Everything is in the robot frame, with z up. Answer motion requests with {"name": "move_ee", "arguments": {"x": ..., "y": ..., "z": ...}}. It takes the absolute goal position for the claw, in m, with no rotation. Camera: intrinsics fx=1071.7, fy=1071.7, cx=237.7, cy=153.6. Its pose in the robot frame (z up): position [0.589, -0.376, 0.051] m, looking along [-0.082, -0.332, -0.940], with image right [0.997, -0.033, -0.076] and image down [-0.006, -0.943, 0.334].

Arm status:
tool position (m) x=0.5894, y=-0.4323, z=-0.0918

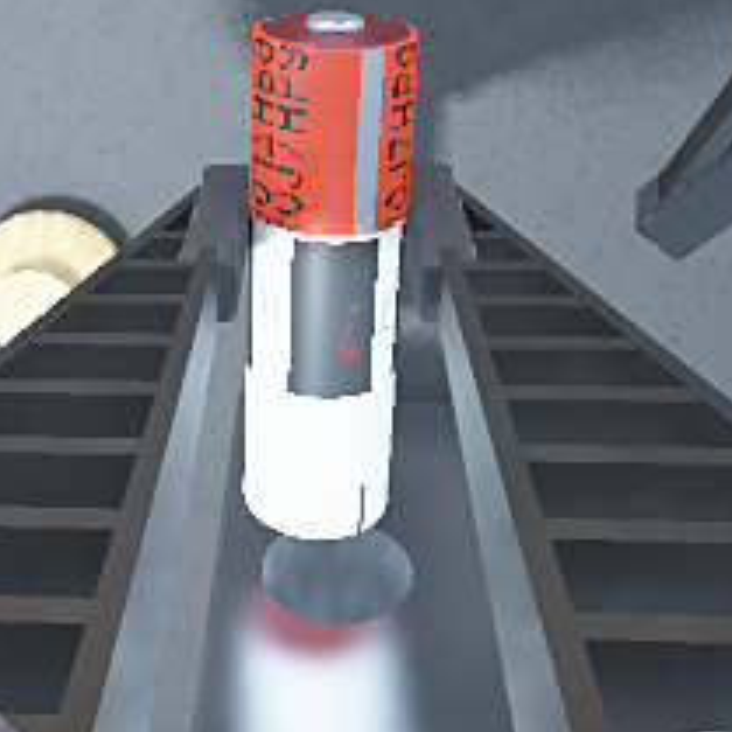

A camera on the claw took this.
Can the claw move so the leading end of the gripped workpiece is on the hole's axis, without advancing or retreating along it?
{"name": "move_ee", "arguments": {"x": 0.5925, "y": -0.4323, "z": -0.0891}}
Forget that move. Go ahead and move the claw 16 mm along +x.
{"name": "move_ee", "arguments": {"x": 0.6054, "y": -0.4323, "z": -0.0918}}
